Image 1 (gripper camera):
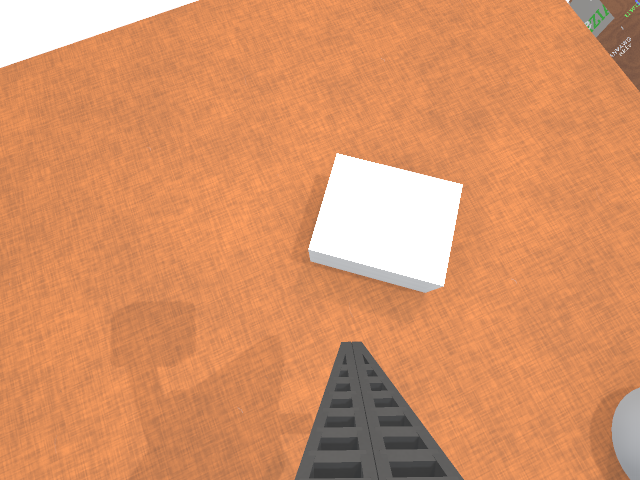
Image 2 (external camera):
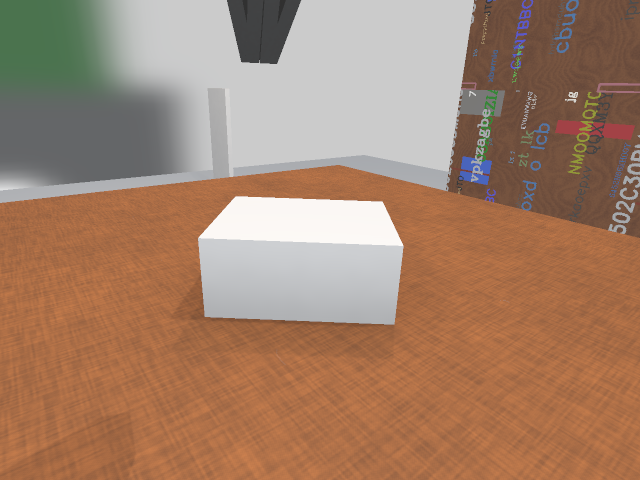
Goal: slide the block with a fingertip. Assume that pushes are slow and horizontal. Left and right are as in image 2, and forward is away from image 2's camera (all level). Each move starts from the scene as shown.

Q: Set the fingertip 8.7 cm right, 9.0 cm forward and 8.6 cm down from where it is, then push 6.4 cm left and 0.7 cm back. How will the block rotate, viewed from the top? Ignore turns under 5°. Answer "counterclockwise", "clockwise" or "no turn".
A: no turn

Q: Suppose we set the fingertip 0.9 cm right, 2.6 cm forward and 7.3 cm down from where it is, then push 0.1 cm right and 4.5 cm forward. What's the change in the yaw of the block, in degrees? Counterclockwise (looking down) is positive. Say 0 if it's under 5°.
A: 0

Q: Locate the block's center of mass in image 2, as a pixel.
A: (304, 252)

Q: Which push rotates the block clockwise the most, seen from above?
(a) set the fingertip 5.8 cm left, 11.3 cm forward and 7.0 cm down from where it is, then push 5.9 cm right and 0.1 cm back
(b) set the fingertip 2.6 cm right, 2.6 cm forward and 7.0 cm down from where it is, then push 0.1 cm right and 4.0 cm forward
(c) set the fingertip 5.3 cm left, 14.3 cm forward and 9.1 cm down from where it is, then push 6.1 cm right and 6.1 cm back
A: (a)

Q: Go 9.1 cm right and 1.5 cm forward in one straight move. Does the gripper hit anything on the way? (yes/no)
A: no

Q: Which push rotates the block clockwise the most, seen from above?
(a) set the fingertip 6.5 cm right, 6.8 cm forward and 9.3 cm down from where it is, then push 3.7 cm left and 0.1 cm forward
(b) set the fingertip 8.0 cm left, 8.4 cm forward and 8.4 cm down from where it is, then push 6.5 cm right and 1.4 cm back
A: (a)
